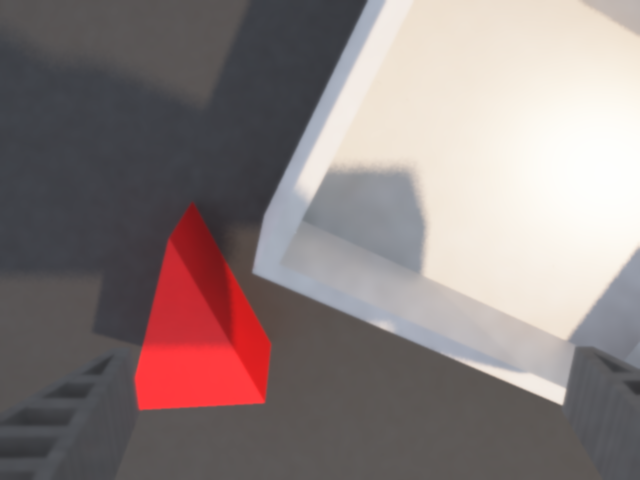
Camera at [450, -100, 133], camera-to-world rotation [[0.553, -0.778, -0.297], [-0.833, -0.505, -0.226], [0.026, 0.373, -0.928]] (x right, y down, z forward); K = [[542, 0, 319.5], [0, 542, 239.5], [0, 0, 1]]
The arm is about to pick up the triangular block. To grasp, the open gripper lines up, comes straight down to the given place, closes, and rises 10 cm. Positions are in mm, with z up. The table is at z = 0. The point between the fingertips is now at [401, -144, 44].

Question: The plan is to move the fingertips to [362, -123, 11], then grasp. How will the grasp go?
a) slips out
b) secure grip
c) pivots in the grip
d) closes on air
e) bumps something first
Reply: b

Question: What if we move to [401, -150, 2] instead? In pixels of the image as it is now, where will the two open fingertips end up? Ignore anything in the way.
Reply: [199, 294] and [513, 294]

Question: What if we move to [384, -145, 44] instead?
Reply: [103, 438] and [518, 435]

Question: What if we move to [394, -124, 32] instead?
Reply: [50, 326] and [453, 325]

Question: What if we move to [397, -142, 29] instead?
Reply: [139, 346] and [521, 344]

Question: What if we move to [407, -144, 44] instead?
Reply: [150, 357] and [590, 356]
